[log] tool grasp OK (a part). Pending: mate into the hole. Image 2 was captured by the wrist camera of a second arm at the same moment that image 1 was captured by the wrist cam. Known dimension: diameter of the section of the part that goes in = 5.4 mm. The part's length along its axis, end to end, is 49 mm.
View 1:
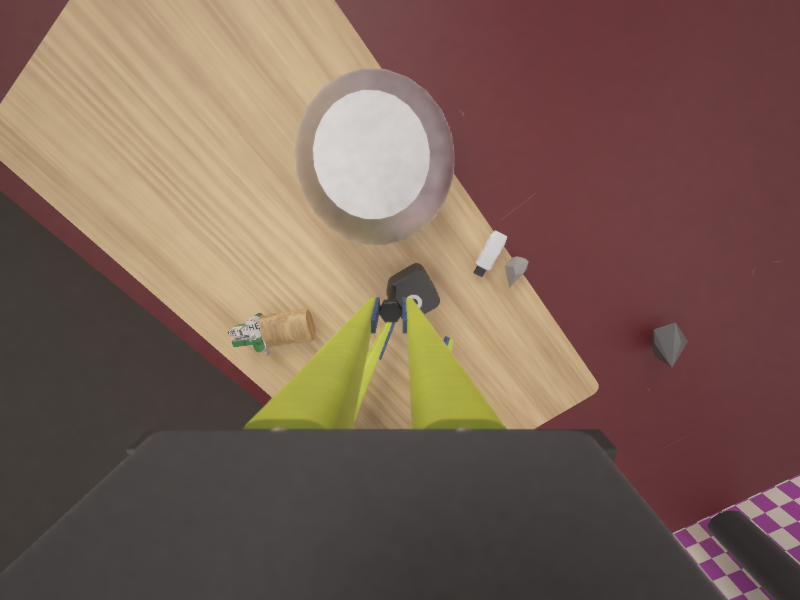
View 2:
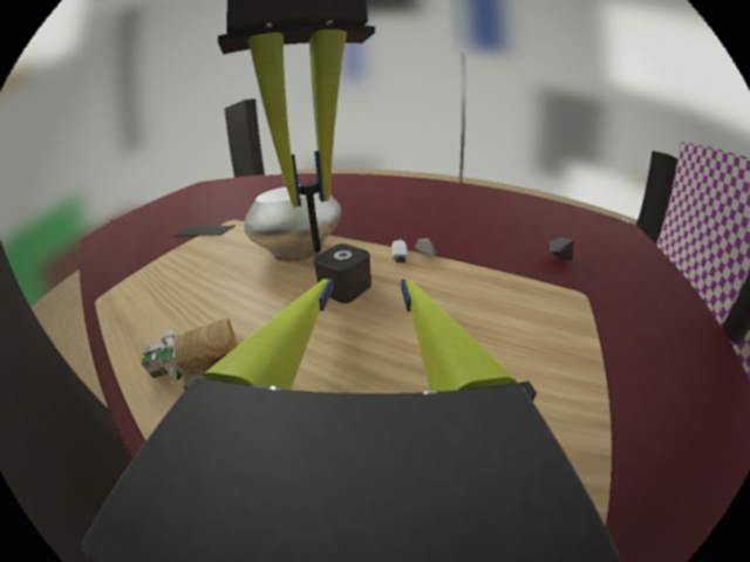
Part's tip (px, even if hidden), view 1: (392,287)
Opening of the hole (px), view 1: (413,302)
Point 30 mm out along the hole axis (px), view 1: (415,318)
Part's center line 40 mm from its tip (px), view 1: (390,307)
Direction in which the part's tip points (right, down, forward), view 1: [0.00, -0.32, 0.95]
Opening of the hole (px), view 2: (342,254)
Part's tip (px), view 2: (317,252)
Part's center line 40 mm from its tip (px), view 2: (310,197)
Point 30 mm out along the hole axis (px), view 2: (338,212)
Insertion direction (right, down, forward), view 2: [0.04, 0.84, 0.55]
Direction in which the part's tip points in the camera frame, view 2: [0.03, 0.84, 0.55]
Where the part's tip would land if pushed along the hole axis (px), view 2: (317,252)
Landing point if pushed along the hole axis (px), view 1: (392,287)
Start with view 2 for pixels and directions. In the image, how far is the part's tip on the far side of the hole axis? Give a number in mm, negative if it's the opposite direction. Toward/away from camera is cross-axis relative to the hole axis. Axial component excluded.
+8.4
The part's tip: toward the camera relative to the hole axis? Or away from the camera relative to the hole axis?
Away
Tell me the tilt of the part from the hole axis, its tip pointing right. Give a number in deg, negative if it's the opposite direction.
0
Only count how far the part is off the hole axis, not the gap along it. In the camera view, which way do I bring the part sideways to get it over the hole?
To the right
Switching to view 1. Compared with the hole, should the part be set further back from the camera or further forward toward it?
Further back
